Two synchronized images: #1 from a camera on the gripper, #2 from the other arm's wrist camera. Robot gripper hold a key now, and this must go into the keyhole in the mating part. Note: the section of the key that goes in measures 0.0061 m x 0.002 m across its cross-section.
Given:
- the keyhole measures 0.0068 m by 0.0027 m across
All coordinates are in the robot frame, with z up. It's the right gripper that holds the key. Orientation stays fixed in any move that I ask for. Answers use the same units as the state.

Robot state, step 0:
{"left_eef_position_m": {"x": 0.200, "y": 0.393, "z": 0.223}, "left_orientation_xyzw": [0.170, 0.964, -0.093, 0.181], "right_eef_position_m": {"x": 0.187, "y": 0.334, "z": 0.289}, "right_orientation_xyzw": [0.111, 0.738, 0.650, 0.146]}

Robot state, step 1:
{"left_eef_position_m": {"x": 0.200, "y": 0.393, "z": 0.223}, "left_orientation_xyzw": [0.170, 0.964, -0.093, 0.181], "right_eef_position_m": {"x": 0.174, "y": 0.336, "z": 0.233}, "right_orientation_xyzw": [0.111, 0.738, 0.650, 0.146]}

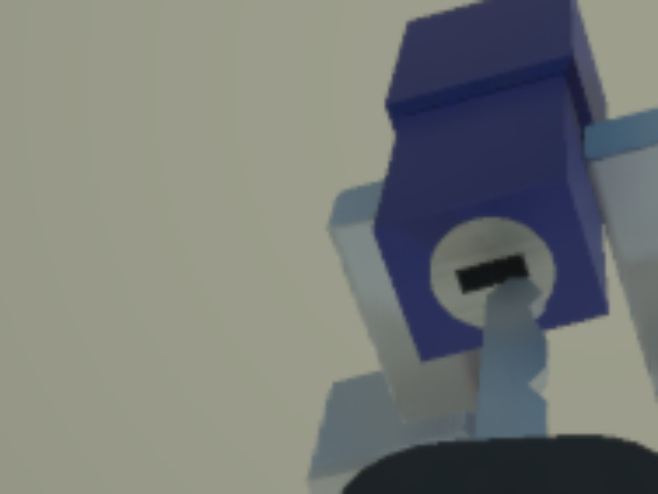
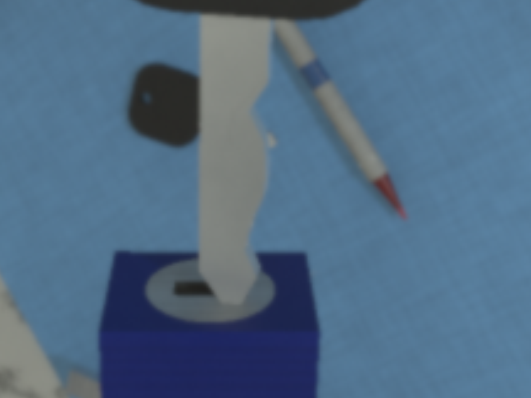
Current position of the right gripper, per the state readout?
{"x": 0.174, "y": 0.336, "z": 0.233}
